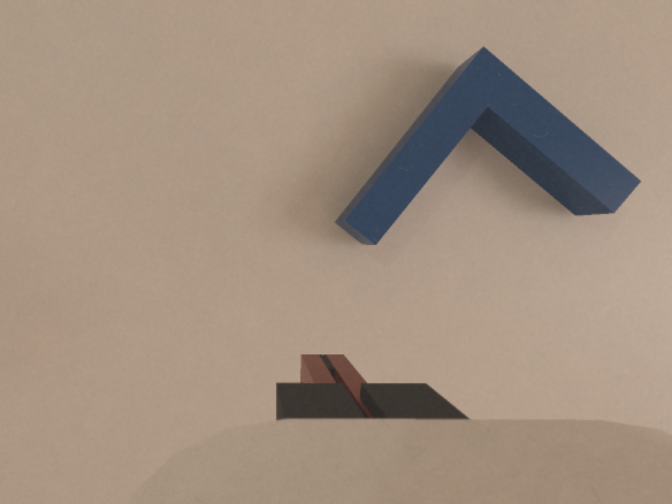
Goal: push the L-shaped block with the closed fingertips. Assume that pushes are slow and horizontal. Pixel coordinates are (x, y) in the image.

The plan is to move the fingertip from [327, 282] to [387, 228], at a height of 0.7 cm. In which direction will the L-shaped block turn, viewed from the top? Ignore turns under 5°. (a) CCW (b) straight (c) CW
b
